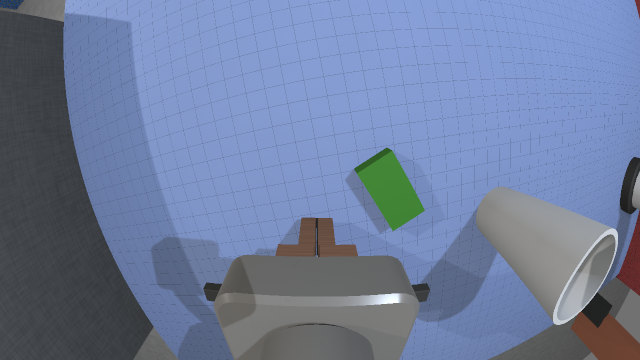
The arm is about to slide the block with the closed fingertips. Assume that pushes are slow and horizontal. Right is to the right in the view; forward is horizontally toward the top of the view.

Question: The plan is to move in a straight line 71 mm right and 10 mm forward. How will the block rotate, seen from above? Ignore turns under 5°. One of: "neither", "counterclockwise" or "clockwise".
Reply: counterclockwise

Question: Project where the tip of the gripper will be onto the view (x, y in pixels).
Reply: (413, 211)

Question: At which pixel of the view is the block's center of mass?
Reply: (390, 189)

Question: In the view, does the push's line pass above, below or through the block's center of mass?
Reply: Below it
